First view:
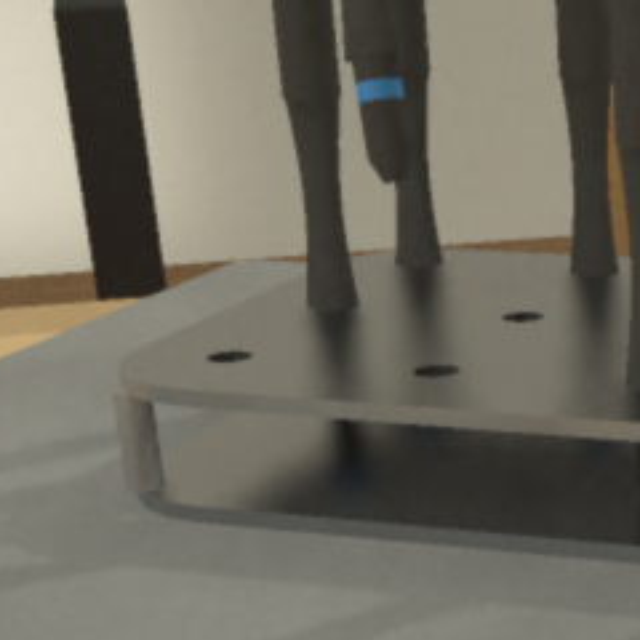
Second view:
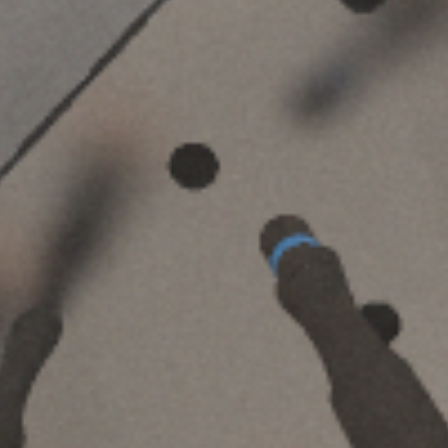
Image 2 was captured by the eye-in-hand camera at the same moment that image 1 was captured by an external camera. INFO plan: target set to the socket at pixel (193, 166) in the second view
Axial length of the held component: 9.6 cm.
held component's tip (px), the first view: x=394, y=182
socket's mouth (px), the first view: x=436, y=370
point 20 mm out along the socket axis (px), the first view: x=423, y=210
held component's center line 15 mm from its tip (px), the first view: x=374, y=58
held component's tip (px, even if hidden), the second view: x=280, y=230
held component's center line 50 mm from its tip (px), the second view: x=390, y=419
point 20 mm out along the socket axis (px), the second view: x=175, y=223
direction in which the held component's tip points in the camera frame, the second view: [-0.24, -0.33, 0.91]
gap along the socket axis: 22 mm
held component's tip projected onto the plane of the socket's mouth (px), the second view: x=291, y=167
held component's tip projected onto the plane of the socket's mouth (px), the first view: x=408, y=350
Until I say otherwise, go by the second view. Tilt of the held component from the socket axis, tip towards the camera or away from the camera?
away
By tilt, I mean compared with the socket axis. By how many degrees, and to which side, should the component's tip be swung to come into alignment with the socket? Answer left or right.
14 degrees, right
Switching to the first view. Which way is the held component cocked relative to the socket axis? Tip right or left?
right
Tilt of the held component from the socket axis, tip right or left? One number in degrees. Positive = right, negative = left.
4
